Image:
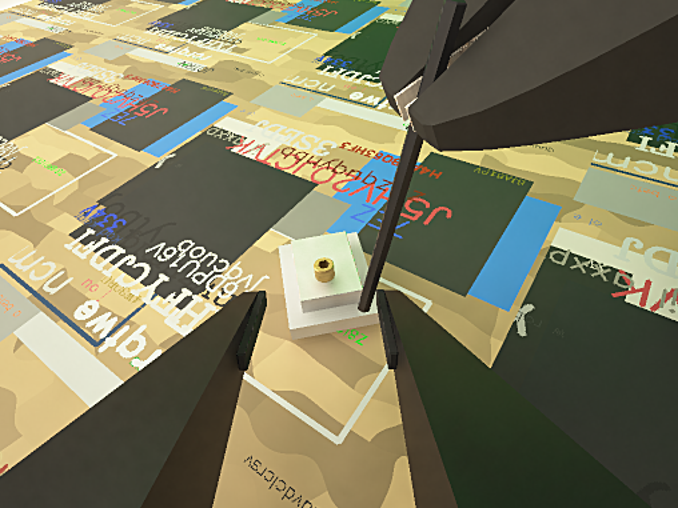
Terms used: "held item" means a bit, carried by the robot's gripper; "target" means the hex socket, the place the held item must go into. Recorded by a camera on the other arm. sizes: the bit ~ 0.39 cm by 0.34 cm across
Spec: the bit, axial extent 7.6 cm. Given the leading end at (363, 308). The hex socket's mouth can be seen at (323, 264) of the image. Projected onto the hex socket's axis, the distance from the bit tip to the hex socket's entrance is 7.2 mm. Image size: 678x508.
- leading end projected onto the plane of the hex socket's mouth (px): (363, 321)
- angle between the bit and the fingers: 54.0°
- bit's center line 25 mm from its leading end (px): (382, 244)
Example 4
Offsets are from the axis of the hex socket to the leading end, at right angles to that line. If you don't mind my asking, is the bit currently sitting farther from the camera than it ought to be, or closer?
closer
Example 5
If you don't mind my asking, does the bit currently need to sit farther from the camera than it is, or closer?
farther
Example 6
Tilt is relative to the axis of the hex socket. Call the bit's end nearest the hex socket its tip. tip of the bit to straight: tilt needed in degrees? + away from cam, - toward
+3.9°
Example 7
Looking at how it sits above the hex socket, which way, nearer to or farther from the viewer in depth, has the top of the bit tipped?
Away from the viewer
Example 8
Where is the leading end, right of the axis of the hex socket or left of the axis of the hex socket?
right
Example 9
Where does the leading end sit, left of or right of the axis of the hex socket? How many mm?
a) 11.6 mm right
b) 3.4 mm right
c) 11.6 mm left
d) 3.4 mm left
a
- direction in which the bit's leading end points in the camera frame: [-0.12, 0.69, 0.71]
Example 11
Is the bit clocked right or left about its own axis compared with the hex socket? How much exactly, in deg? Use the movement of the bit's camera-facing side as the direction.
Hard to tell from this view: probably between 2.0° right and 39.0° right. I'd look again from closer, or from another side.
